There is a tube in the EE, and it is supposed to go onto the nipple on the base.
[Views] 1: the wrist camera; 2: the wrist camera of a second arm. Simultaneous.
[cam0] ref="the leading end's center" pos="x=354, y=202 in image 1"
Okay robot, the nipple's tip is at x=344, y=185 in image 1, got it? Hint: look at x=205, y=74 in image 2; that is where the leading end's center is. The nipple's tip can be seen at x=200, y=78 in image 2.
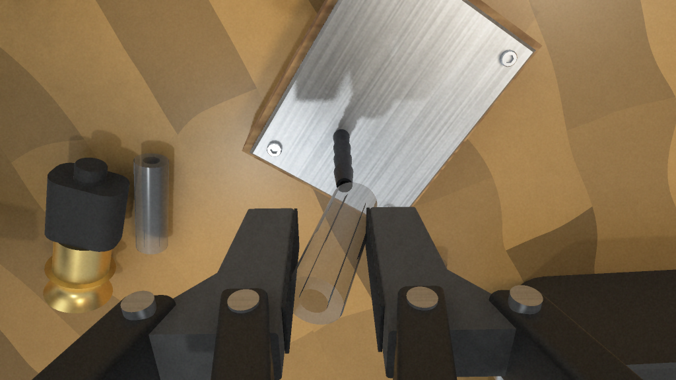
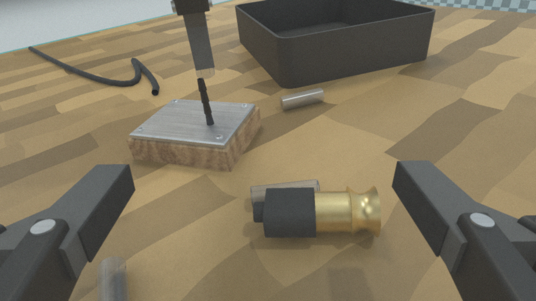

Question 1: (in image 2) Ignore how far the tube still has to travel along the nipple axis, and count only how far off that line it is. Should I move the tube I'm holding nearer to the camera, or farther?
I should move it nearer.

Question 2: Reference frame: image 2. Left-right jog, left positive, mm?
3.7 mm

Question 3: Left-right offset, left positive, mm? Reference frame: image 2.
-3.7 mm

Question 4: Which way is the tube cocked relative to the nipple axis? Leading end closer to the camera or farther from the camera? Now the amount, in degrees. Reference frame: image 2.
Farther, 15°

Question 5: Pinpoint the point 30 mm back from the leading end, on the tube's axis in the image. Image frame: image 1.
x=319, y=286

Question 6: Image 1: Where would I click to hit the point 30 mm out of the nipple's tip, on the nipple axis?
x=349, y=265

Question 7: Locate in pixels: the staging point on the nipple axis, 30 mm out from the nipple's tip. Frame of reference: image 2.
x=187, y=24

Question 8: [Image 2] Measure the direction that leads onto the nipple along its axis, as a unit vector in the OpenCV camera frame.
[0.09, 0.82, 0.57]

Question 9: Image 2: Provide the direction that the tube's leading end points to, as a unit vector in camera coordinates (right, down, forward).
[0.01, 0.66, 0.75]

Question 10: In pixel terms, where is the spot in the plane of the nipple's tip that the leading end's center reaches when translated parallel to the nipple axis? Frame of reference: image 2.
x=206, y=76

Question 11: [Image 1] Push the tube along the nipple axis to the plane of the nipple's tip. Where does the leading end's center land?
x=354, y=199

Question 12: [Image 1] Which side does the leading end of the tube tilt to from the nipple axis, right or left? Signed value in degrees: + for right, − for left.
15

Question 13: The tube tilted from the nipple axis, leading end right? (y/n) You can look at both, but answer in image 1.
Yes
